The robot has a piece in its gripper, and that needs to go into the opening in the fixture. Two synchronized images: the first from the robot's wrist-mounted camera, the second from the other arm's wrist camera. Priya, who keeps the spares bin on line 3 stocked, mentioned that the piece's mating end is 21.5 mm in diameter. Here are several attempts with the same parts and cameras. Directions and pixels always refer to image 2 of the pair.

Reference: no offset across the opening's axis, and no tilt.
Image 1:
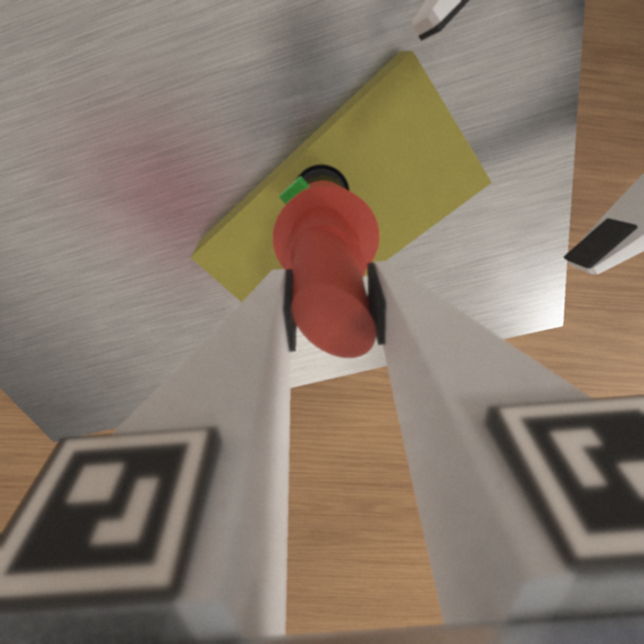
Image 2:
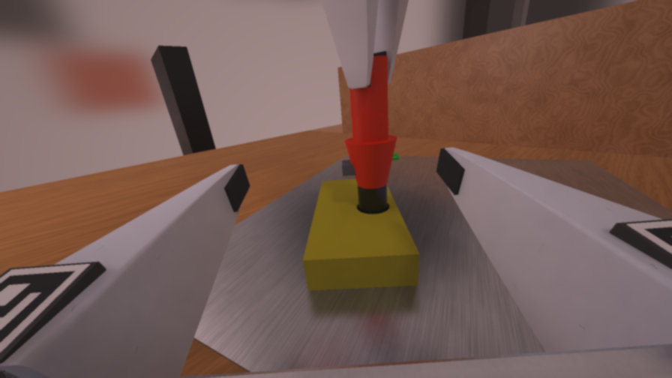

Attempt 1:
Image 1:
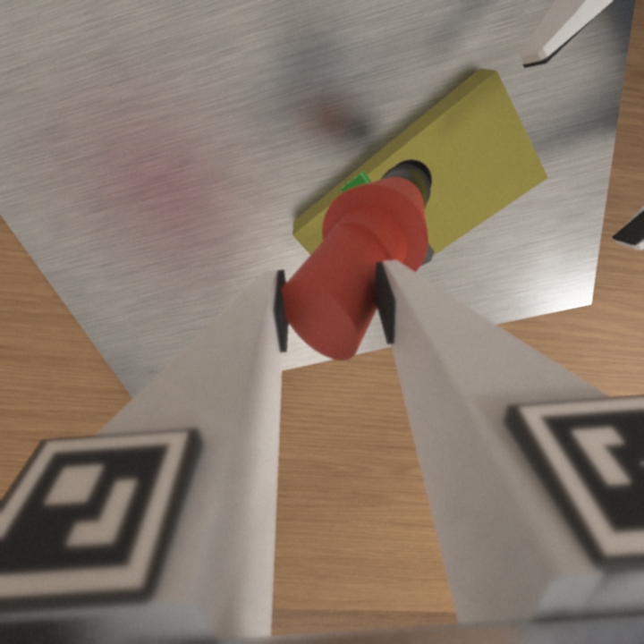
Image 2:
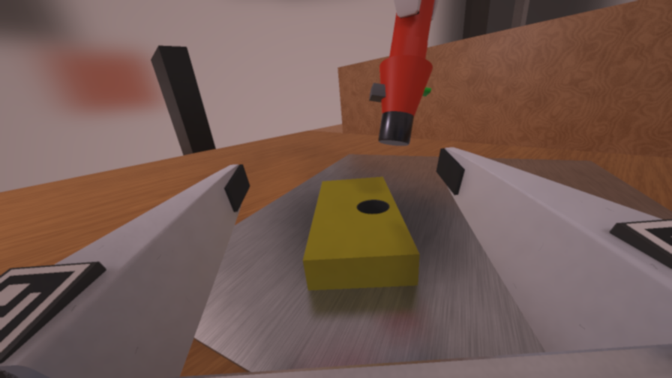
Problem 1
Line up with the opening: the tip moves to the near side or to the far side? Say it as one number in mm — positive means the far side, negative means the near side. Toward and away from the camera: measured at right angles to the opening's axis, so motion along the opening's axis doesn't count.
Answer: -5
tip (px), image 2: (393,143)
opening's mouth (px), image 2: (372,206)
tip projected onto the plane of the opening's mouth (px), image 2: (393,203)

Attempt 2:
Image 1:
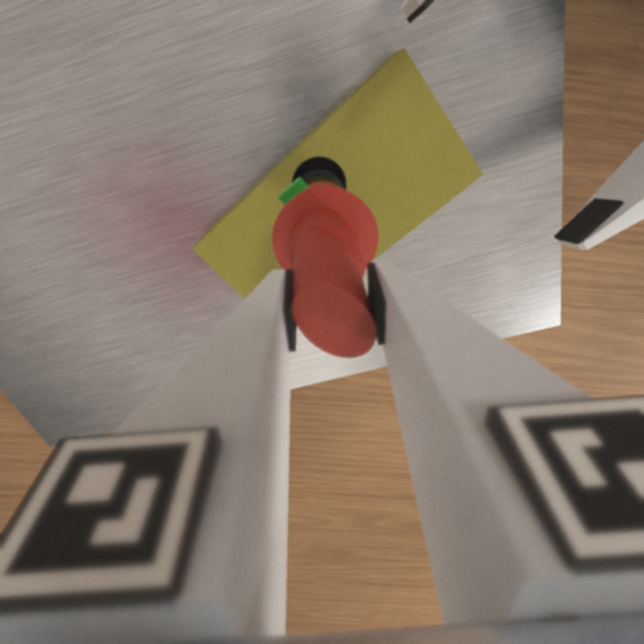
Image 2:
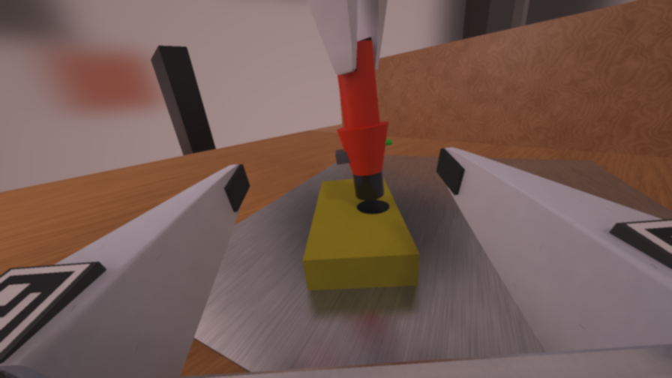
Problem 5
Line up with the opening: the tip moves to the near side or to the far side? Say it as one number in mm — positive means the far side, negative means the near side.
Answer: -1
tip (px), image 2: (370,195)
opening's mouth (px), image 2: (372,206)
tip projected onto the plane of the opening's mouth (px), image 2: (370,205)

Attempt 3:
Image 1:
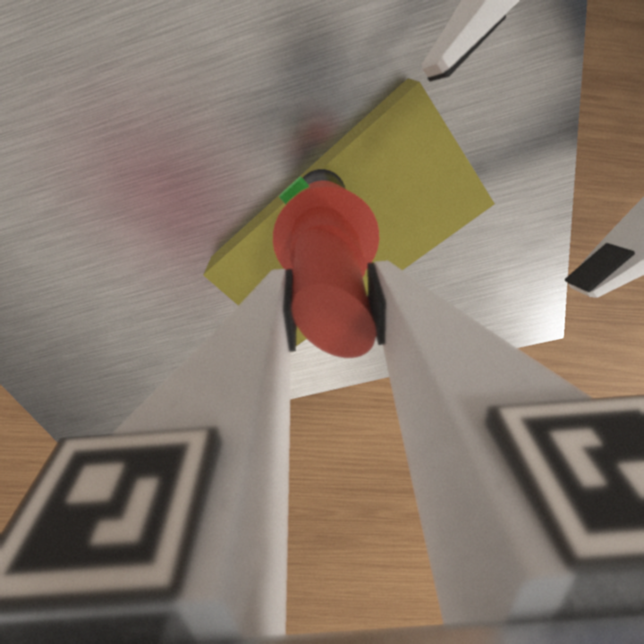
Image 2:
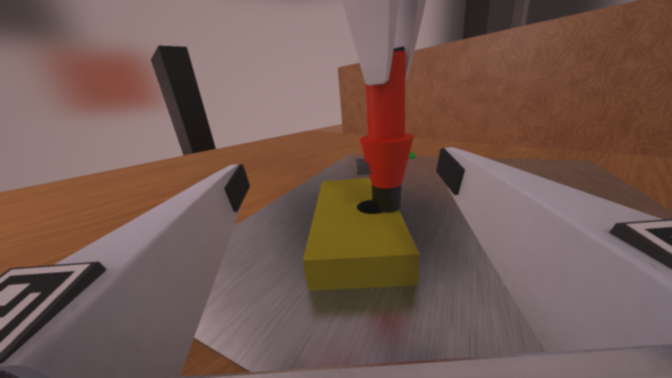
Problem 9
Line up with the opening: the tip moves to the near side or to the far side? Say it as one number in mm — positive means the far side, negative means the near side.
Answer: 2
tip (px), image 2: (386,206)
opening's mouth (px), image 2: (372,206)
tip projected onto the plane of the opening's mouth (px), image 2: (386,207)
